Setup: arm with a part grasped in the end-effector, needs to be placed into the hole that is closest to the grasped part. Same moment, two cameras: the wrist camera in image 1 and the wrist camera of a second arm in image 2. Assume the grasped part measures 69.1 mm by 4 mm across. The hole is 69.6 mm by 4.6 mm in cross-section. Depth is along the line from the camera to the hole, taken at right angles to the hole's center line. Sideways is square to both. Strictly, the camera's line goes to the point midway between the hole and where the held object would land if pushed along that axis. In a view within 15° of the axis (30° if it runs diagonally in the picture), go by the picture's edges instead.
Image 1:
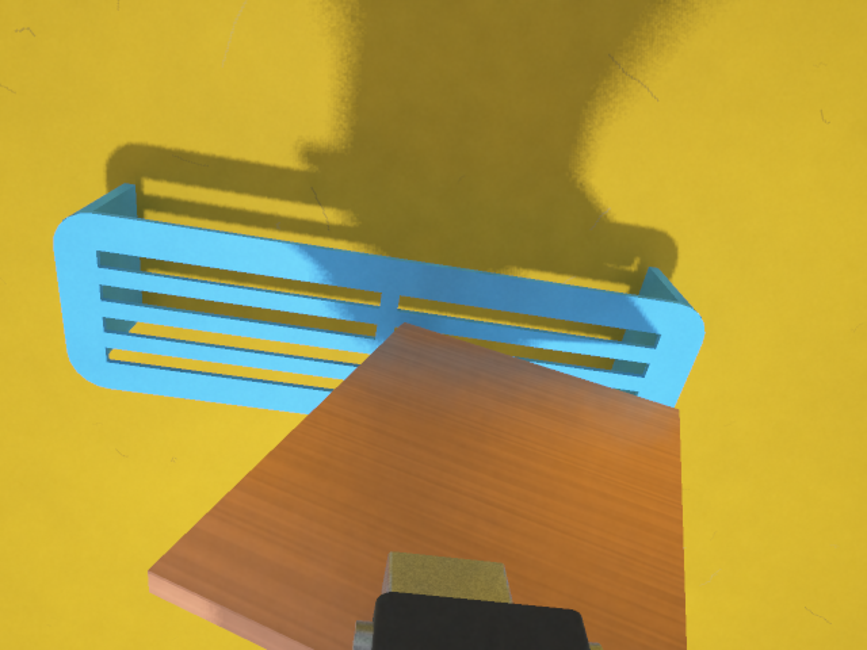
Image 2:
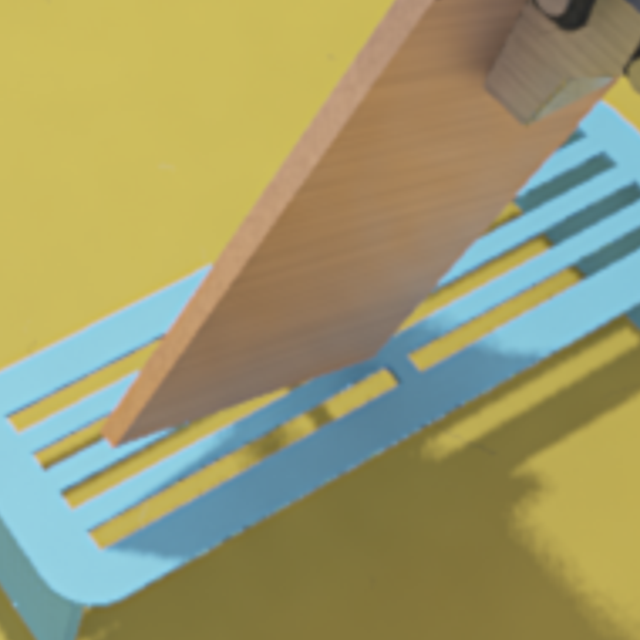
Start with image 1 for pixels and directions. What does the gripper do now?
Swing the part's back end 18° to the right and 11° further from the camera, pivoting on its leading end. Shift the part 1 mm to the left and 3 mm further from the camera. Then push it straight in.
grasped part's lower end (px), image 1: (532, 369)
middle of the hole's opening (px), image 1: (522, 353)
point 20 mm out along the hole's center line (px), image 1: (534, 396)
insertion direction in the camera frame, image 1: [-0.01, -0.47, 0.88]
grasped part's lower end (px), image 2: (246, 391)
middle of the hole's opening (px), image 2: (219, 416)
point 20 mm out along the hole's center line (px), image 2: (241, 360)
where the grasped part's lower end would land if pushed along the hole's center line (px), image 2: (231, 428)
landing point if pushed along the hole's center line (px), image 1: (524, 342)

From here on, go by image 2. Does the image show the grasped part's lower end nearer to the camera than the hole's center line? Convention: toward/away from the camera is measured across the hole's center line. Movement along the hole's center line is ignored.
yes

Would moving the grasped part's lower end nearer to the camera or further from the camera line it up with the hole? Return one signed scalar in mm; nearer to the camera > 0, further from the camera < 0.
-2

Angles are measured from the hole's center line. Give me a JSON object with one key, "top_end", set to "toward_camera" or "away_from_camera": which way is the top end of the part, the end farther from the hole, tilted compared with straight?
{"top_end": "away_from_camera"}
